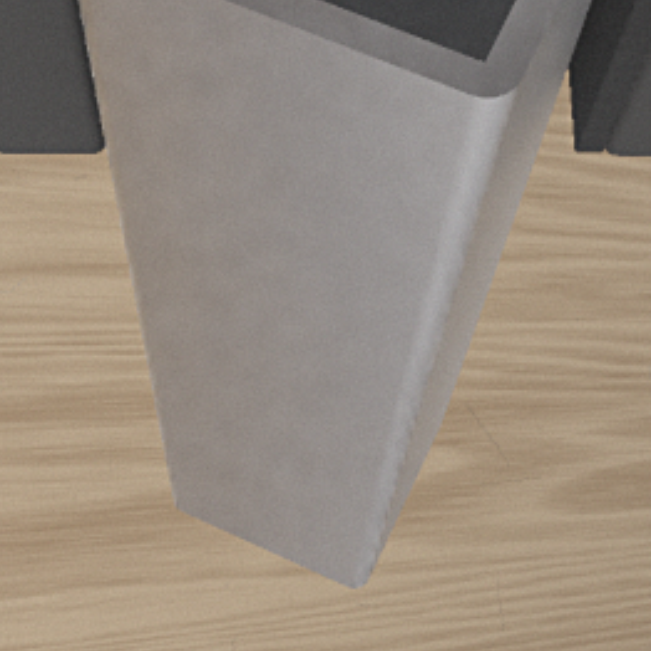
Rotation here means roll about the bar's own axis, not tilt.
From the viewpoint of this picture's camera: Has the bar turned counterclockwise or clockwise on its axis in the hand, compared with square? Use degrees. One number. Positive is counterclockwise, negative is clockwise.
-25
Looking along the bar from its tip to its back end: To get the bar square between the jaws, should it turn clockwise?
yes
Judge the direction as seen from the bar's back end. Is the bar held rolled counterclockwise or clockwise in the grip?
clockwise
